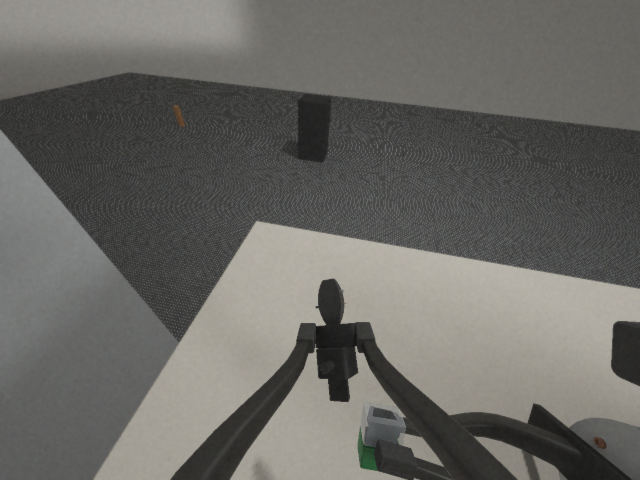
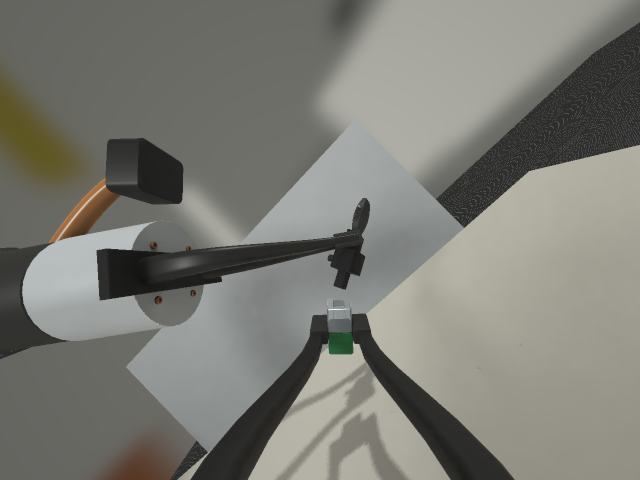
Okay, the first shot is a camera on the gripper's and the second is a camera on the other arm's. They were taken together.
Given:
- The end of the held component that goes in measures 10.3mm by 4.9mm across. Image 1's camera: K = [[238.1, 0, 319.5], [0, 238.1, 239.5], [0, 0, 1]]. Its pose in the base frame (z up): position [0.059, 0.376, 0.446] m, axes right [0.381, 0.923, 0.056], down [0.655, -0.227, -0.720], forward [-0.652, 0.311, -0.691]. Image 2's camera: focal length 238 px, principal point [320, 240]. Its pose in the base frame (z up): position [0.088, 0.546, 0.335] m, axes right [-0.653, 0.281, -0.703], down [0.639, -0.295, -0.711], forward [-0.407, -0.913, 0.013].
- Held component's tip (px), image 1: [341, 400]
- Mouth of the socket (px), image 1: [383, 413]
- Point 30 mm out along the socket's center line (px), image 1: [392, 353]
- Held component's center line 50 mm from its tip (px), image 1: [330, 297]
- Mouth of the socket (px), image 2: [338, 303]
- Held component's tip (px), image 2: [340, 288]
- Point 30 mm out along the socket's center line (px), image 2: [336, 247]
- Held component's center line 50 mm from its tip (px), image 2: [362, 214]
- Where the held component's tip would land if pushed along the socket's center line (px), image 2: [340, 291]
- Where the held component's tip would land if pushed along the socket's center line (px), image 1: [340, 404]
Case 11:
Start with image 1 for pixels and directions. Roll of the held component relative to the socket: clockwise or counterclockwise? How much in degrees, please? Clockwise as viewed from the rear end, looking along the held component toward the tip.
Clockwise, 28°
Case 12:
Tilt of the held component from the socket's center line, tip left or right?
Right
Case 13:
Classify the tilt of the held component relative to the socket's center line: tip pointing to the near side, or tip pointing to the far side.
Near side
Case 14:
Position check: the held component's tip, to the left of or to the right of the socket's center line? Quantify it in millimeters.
Left, 21 mm
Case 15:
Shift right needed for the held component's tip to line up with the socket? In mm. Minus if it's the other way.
21
